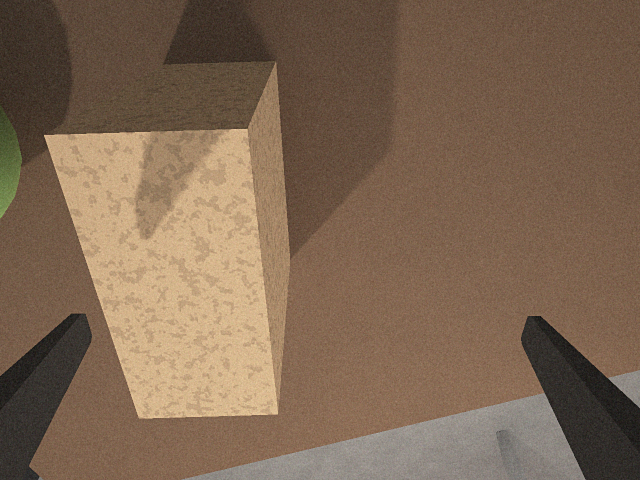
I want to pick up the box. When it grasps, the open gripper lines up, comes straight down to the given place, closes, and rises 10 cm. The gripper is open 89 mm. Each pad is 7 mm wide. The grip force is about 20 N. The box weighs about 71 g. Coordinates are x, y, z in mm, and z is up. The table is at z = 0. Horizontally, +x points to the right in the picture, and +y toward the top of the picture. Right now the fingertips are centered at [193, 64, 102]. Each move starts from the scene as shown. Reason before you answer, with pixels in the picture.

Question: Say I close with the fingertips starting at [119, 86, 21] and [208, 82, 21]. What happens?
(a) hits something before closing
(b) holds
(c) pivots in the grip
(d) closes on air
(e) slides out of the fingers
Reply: Open fingertips: [85, 112] and [353, 126]
Their height above the table: 21 mm
Way in: clear.
The fingers overlap it by 63 mm from their tips.
Width at the pads: 41 mm
Once gripped, the pads press on it head-on.
Weight: about 71 g
Center of mass: [214, 221], 28 mm horizontally from the middle of where it's gripped
The pads can hold that.
Answer: b

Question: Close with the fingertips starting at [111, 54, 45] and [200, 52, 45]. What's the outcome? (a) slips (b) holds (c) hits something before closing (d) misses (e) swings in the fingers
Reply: Open fingertips: [56, 233] and [333, 236]
Their height above the table: 45 mm
Way in: clear.
The fingers overlap it by 39 mm from their tips.
Width at the pads: 40 mm
Once gripped, the pads press on it head-on.
Weight: about 71 g
Center of mass: [214, 221], 4 mm horizontally from the middle of where it's gripped
The pads can hold that.
Answer: b

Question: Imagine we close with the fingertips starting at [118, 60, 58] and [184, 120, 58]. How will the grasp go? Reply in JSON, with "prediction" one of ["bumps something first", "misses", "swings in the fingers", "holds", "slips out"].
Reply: Open fingertips: [50, 238] and [268, 5]
Their height above the table: 58 mm
Way in: clear.
The fingers overlap it by 25 mm from their tips.
They meet a corner or a slope.
That's too steep for friction to hold.
Answer: {"prediction": "slips out"}

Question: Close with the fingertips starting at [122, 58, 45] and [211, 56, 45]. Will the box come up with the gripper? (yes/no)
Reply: Open fingertips: [86, 223] and [368, 226]
Their height above the table: 45 mm
Way in: clear.
The fingers overlap it by 39 mm from their tips.
Width at the pads: 40 mm
Once gripped, the pads press on it head-on.
Weight: about 71 g
Center of mass: [214, 221], 3 mm horizontally from the middle of where it's gripped
The pads can hold that.
Answer: yes

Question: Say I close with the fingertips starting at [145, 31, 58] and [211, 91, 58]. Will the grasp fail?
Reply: Open fingertips: [162, 315] and [380, 130]
Their height above the table: 58 mm
Way in: a finger hits the box at [145, 380].
Answer: Yes.

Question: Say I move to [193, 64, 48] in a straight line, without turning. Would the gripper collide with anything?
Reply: Path of the gripper's tip: [308, 325] to [310, 209]
Height above the table: 102 mm to 48 mm
After 18 mm, a finger hits the box at [123, 284].
Answer: Yes.

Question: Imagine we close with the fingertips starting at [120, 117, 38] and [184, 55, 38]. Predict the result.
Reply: Open fingertips: [33, 14] and [283, 220]
Their height above the table: 38 mm
Way in: a finger hits the box at [265, 312].
Answer: A finger hits the box on the way in.
